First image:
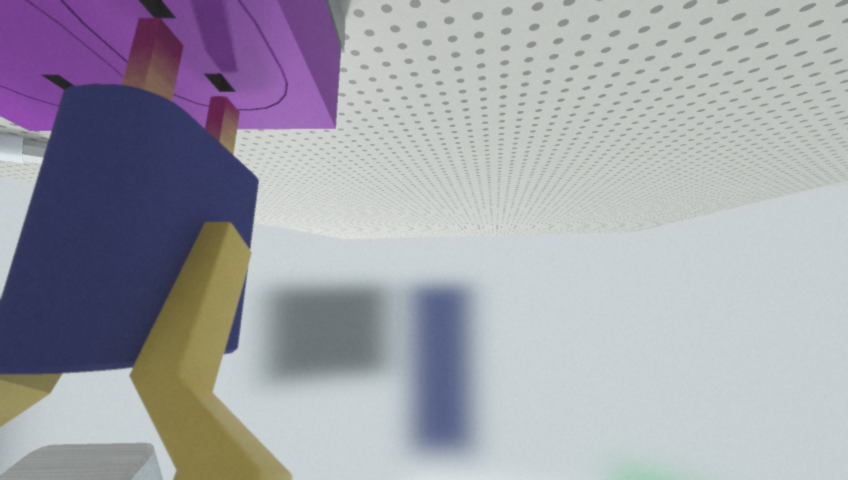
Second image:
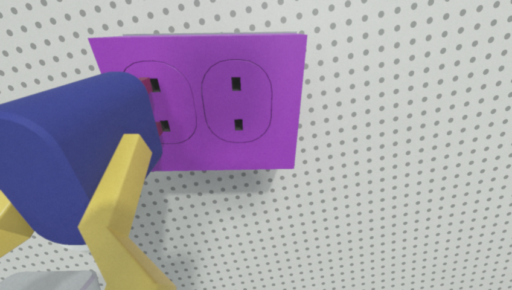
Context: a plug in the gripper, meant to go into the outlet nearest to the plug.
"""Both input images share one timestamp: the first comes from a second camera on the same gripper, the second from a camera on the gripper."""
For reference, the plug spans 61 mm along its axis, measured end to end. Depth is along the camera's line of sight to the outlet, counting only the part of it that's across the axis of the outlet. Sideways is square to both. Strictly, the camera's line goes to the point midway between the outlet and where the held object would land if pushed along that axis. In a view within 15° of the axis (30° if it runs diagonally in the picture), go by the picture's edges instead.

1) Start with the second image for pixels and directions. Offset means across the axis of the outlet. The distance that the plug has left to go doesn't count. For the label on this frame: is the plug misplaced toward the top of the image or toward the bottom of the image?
Top
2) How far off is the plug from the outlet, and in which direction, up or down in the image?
2.2 mm up
